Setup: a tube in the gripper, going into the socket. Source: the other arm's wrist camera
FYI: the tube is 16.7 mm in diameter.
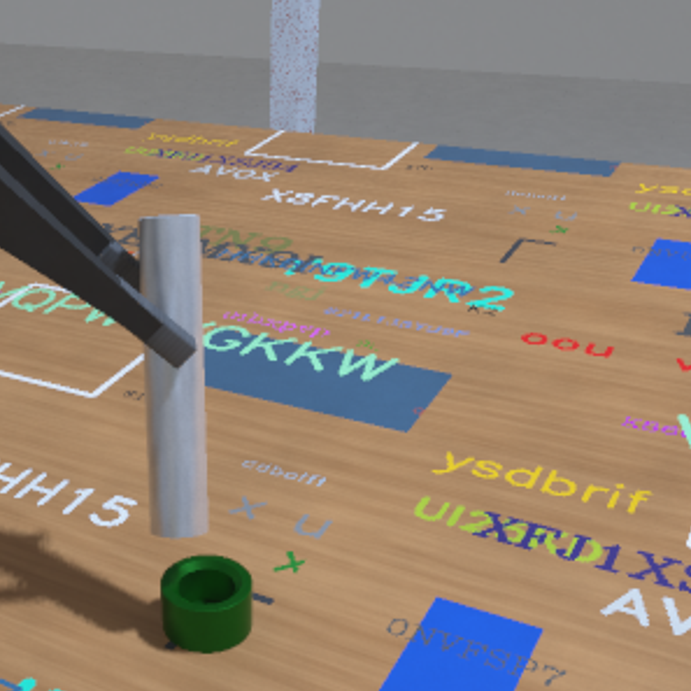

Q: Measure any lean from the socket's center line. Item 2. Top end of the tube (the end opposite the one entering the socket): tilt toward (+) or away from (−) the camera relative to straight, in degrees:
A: -22°
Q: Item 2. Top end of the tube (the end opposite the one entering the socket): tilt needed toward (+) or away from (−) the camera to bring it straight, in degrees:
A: 22°
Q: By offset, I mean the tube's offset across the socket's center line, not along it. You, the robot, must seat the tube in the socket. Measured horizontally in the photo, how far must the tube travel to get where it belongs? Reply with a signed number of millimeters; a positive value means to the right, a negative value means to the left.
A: +7.2 mm
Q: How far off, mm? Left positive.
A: 7.2 mm
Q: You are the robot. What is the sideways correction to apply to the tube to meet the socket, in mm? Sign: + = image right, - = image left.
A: +7.2 mm
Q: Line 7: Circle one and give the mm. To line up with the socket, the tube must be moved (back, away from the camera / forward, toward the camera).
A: Forward, toward the camera, 2.7 mm
